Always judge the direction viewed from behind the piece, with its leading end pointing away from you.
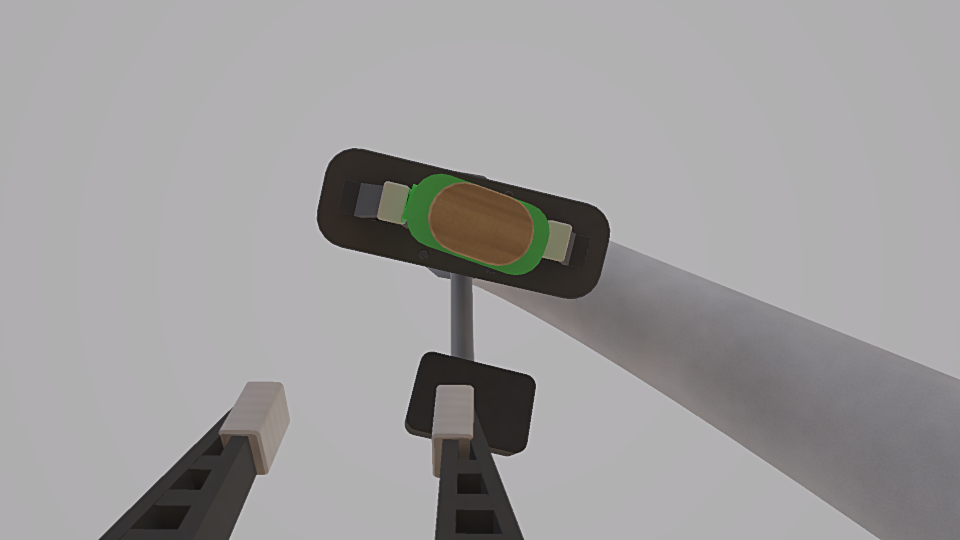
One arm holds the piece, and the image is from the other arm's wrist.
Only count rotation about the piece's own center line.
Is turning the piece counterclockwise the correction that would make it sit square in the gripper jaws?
no
